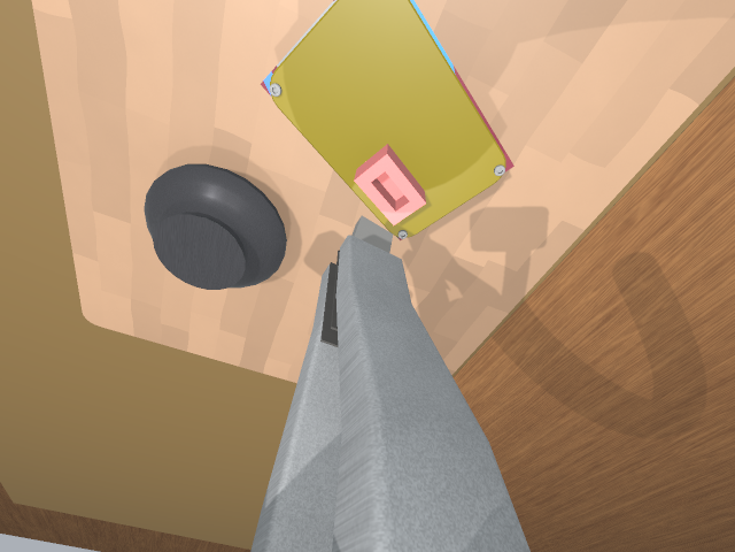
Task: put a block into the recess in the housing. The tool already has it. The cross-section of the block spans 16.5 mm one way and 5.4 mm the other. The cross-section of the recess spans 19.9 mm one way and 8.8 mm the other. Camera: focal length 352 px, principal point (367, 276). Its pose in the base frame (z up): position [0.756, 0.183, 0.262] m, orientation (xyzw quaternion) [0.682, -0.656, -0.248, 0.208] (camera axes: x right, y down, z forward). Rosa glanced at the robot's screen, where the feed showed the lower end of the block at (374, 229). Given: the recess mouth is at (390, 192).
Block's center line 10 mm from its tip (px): (371, 240)
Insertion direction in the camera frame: [0.07, -0.61, 0.79]
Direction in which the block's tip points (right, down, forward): [0.14, -0.57, 0.81]
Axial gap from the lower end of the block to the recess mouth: 25.0 mm
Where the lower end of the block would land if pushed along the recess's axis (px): (376, 204)
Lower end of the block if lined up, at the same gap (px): (389, 216)
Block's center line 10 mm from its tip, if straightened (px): (373, 240)

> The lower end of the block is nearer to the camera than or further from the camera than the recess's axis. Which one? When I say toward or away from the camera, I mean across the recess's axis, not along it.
Further

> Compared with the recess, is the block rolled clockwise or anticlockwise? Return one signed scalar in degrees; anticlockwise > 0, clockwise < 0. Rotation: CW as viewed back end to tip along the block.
20

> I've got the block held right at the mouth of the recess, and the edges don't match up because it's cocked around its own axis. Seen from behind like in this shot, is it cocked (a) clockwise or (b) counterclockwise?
b

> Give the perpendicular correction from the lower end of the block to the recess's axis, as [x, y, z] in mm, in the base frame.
[6.8, -6.5, 0.0]

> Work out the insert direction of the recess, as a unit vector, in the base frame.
[0.00, 0.00, -1.00]

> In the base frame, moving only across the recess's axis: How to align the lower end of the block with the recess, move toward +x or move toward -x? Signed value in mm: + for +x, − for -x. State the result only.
6.8
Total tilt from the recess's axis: 5°
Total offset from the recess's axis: 9.4 mm
